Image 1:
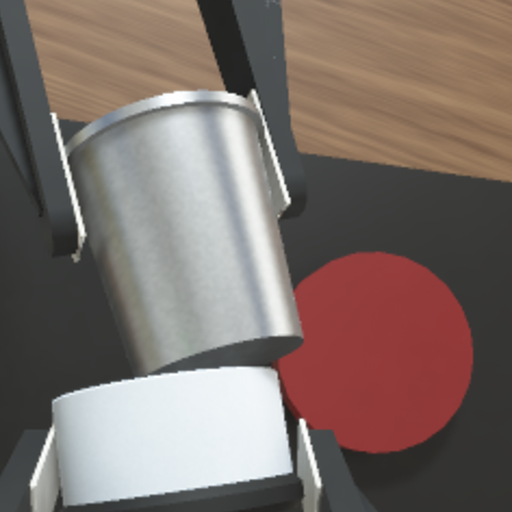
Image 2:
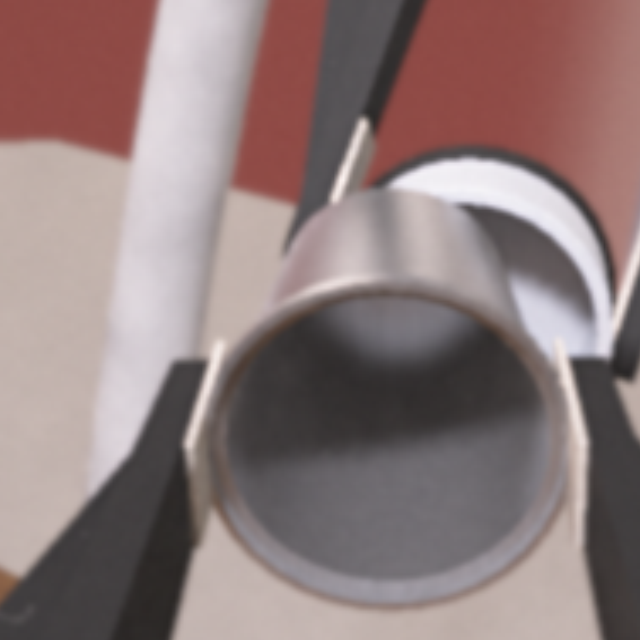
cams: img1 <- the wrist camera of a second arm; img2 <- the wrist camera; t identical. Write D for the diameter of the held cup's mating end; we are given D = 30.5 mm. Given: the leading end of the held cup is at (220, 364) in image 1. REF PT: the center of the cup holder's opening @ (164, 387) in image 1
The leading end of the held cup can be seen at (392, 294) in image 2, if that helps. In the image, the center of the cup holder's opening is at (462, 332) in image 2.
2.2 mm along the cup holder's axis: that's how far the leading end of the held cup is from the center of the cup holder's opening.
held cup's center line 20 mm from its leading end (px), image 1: (191, 260)
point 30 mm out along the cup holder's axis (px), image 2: (446, 417)
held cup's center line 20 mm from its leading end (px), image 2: (390, 359)
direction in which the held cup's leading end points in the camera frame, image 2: [0.02, -0.35, 0.94]
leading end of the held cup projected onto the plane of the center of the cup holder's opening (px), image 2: (394, 289)
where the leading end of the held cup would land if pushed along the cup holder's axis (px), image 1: (222, 376)
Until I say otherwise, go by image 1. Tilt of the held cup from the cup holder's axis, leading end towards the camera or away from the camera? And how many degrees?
4° towards
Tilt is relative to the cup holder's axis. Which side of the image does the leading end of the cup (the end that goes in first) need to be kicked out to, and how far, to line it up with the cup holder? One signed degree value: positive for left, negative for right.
7°
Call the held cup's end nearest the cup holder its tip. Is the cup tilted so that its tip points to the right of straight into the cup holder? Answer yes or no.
yes
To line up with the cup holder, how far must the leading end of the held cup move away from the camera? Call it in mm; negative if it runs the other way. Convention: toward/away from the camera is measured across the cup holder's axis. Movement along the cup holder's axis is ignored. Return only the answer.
3
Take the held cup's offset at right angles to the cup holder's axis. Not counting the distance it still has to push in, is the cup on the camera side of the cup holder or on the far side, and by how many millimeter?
On the camera side, 3 mm.
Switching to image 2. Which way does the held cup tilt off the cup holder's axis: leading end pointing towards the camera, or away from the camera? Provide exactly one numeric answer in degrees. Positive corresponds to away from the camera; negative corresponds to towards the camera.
-4
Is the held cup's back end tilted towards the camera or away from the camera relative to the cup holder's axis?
away
